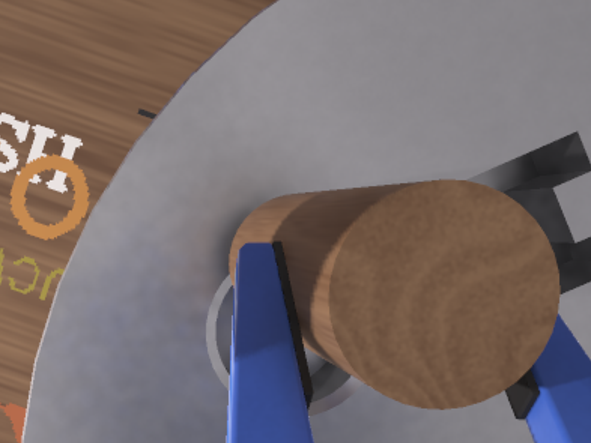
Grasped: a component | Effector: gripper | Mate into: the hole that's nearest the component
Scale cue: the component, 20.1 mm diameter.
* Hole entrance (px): [293, 332]
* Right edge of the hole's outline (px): [370, 332]
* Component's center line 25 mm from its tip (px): [344, 273]
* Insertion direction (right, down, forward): [0.04, -0.10, 0.99]
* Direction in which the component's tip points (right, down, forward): [0.00, -0.10, 0.99]
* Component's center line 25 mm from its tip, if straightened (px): [336, 271]
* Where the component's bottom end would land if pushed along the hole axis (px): [288, 260]
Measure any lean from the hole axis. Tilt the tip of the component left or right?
Right
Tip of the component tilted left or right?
Left
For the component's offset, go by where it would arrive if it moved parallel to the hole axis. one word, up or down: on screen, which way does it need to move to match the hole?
down
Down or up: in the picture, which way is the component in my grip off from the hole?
up
